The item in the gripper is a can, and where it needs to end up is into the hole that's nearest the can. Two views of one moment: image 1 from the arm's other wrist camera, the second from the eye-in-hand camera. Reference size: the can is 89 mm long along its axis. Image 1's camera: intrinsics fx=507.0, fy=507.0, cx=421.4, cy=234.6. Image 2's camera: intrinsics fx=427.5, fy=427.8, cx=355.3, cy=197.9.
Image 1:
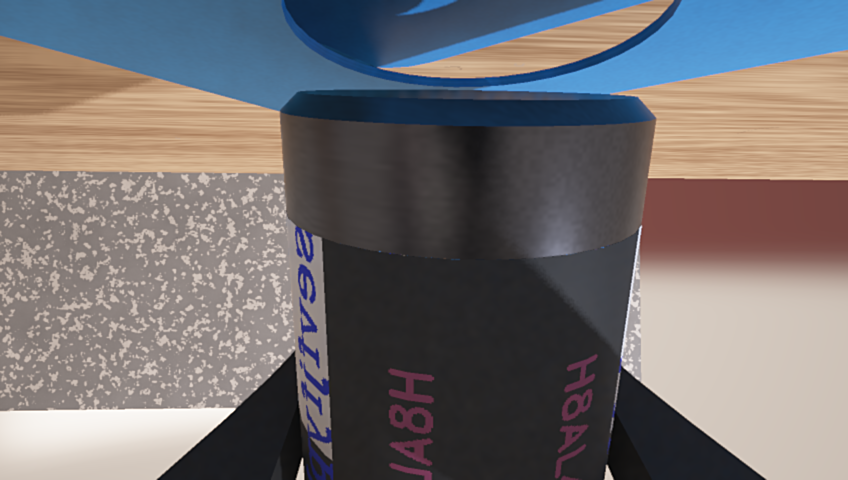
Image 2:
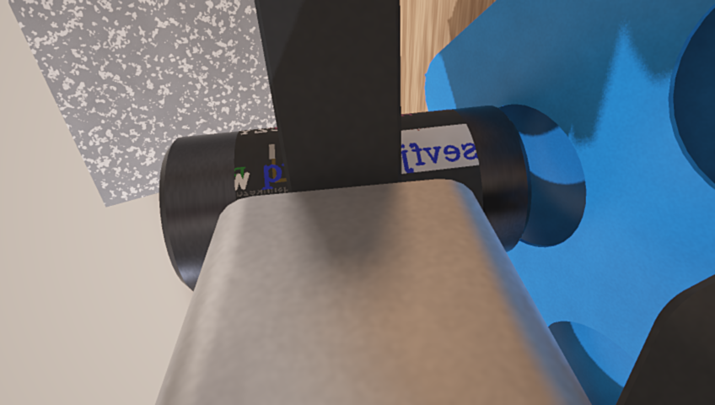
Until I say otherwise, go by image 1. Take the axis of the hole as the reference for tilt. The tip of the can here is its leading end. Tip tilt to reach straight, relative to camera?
19° away from the camera.

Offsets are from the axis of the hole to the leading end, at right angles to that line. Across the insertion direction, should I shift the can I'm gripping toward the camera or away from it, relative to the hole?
I should shift it toward the camera.

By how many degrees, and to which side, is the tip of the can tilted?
2° to the right

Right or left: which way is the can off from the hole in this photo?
It's off to the left.

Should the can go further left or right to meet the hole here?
right
